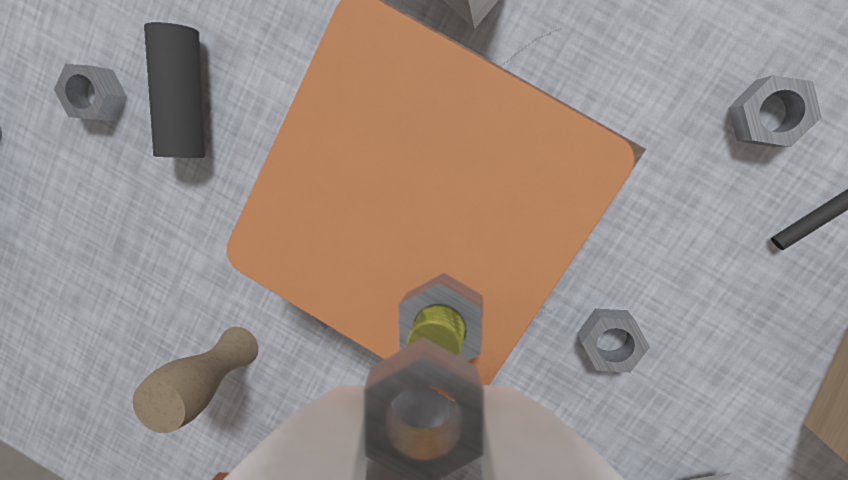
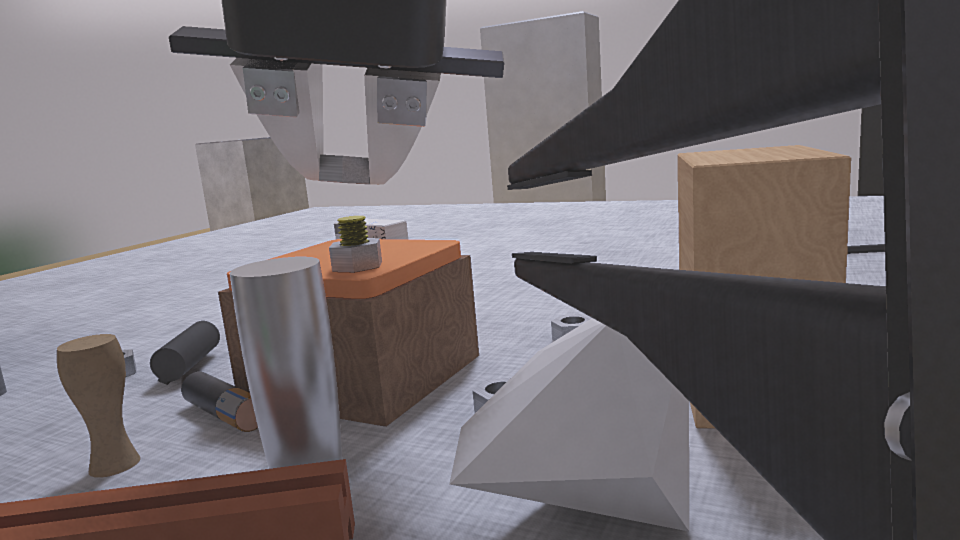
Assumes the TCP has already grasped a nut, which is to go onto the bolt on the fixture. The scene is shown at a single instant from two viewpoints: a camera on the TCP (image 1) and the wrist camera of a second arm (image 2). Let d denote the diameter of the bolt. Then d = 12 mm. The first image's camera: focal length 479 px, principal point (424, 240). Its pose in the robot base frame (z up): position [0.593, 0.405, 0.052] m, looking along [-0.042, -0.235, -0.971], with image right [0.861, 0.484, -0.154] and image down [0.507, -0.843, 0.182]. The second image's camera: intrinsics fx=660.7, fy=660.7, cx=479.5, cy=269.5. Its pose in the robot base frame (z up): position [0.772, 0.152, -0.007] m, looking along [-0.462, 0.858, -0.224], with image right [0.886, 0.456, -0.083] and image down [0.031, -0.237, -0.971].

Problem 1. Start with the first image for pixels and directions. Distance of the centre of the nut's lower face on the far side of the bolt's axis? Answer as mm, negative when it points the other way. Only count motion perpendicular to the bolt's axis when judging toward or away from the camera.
3.0

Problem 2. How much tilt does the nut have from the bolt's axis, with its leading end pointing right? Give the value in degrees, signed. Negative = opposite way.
-7

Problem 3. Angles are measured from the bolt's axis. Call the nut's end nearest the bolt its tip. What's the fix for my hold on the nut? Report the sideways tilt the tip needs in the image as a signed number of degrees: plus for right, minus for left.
7°

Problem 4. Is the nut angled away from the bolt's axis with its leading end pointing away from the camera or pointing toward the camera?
Away
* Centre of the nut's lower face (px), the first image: (423, 396)
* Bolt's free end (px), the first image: (433, 347)
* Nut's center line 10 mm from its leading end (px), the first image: (423, 422)
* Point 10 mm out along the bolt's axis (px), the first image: (426, 368)
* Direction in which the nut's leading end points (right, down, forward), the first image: [0.00, -0.10, 1.00]
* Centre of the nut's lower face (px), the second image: (346, 182)
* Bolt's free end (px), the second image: (351, 217)
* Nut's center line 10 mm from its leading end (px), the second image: (347, 157)
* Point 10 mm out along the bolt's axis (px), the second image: (348, 193)
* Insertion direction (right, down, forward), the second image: [0.08, 0.97, 0.22]
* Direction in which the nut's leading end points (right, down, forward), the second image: [-0.07, 0.99, 0.13]
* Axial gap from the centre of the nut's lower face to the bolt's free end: 14.4 mm
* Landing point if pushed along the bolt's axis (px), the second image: (350, 218)
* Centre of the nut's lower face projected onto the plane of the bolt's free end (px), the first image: (434, 362)

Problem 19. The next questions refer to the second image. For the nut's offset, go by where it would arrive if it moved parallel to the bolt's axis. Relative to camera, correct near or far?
Far

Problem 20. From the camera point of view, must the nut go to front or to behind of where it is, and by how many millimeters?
To behind, 3.2 mm
